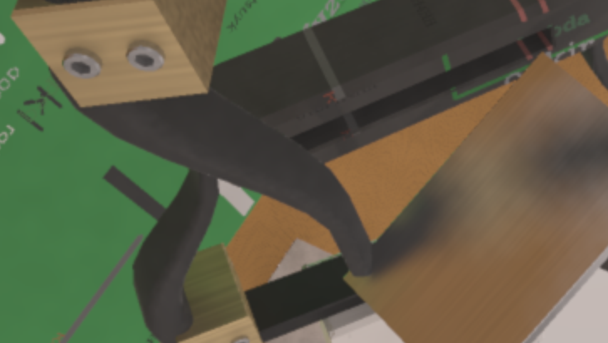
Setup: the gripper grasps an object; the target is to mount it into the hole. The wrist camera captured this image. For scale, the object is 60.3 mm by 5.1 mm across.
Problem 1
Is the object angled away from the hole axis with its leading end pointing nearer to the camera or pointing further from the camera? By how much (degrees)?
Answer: Nearer, 8°
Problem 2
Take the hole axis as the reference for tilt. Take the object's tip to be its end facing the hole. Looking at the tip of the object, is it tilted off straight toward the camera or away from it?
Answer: Toward
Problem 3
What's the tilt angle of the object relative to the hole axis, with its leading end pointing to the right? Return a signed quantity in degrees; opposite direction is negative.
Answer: -16
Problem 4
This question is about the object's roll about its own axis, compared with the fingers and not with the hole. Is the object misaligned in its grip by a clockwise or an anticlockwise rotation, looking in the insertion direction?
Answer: Anticlockwise
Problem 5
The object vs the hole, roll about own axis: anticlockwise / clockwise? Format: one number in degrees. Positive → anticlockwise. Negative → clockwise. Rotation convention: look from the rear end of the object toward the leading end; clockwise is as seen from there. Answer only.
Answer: +22
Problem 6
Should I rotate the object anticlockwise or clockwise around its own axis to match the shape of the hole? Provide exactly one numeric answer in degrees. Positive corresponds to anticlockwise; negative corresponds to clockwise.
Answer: -22
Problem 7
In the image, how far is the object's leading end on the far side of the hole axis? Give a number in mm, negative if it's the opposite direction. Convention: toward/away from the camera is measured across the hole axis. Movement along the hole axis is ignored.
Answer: +9.2
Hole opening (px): (417, 95)
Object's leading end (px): (446, 167)
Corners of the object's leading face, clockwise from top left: (541, 51), (548, 59), (355, 280), (342, 277)
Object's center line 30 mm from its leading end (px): (550, 265)
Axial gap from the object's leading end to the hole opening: 12.3 mm
